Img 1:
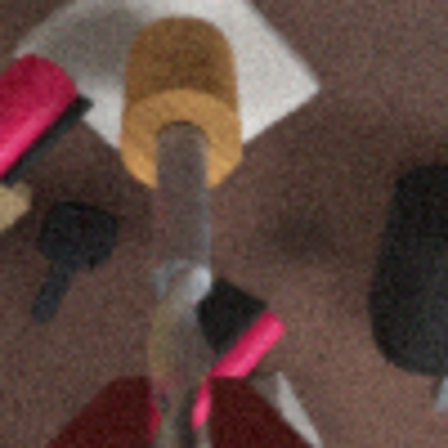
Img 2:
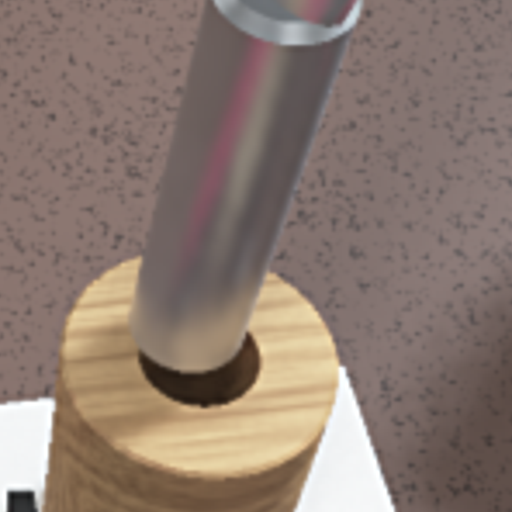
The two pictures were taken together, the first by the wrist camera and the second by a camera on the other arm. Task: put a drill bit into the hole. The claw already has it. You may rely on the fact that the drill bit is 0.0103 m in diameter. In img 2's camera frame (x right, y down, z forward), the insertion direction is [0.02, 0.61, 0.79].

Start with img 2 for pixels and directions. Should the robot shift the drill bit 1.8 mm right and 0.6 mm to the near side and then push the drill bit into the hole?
No. Tilt the drill bit's rear end 3 degrees left, pivoting on its leading end. Then make that move, and guide it straight in.
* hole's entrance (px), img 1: (180, 144)
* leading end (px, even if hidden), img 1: (181, 142)
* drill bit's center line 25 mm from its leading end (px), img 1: (180, 221)
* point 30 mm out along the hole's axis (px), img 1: (180, 232)
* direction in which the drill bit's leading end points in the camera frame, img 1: [0.00, -0.73, 0.69]
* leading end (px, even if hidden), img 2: (184, 329)
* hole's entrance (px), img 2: (199, 355)
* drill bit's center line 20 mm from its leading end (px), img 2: (226, 188)
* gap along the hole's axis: 2.6 mm
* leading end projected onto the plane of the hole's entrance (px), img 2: (180, 346)
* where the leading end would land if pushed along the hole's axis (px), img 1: (181, 136)
